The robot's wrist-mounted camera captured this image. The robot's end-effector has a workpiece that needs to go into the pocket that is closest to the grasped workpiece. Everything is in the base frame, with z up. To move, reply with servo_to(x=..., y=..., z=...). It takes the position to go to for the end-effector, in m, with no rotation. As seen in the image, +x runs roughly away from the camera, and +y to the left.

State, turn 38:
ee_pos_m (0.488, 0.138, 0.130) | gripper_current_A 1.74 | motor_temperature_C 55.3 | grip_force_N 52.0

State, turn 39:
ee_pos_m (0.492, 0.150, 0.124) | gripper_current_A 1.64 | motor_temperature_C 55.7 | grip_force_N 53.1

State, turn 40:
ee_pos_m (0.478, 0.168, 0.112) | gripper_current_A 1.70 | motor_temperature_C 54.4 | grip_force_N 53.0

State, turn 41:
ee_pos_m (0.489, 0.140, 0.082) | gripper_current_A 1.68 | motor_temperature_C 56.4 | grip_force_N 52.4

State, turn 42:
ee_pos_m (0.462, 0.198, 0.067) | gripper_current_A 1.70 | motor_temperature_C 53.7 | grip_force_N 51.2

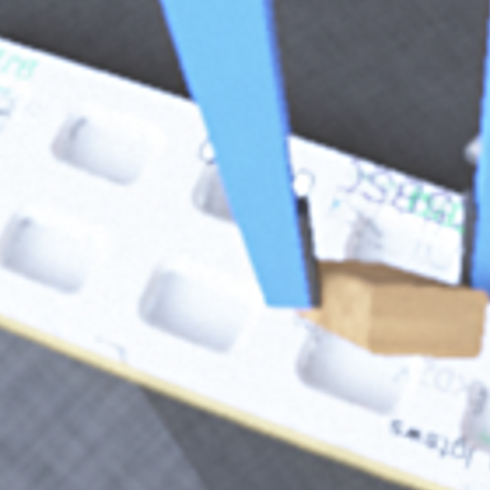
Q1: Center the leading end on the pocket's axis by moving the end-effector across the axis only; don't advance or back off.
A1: servo_to(x=0.459, y=0.193, z=0.067)
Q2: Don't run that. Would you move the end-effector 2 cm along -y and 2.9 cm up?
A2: servo_to(x=0.462, y=0.178, z=0.096)
